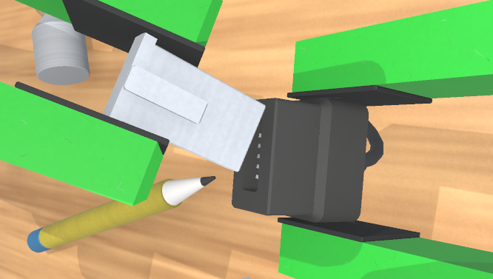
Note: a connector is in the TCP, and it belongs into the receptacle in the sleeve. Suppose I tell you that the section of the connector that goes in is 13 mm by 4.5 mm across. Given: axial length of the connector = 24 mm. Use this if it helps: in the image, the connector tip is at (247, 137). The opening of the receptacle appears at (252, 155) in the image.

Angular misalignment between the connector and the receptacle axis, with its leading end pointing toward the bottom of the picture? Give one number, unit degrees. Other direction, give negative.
18.0
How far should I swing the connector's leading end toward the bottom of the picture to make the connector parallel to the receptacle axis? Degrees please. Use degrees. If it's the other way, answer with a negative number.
-18.0
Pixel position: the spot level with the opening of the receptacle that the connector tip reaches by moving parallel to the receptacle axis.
(261, 139)
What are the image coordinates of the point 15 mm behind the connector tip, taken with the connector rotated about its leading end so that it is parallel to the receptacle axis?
(171, 130)
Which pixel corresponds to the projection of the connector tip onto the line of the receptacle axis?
(237, 154)
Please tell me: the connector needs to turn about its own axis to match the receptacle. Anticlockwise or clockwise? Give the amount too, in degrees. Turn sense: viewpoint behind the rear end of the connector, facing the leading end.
6.0° anticlockwise
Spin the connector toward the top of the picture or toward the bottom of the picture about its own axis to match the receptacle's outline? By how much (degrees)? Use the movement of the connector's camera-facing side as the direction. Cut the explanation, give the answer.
6.0° up
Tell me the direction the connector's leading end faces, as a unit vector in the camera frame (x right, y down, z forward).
[0.77, 0.34, 0.53]
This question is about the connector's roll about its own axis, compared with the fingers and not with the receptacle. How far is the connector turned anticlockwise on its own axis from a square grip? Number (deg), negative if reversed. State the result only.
-5.6
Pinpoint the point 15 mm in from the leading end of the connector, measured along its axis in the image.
(175, 102)
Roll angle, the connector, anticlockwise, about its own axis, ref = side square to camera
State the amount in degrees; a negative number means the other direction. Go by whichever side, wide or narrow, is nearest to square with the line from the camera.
7.1
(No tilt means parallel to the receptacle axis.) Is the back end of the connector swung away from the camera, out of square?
Yes
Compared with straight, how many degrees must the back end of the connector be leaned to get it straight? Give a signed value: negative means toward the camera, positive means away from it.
-2.7°
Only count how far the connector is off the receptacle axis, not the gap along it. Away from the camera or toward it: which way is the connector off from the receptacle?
toward
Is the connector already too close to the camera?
Yes
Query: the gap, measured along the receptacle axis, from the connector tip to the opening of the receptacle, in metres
0.003
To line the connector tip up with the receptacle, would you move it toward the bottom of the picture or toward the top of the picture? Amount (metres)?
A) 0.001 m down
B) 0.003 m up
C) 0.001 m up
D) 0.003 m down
D
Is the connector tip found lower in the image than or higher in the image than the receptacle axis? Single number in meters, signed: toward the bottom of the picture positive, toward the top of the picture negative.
-0.003
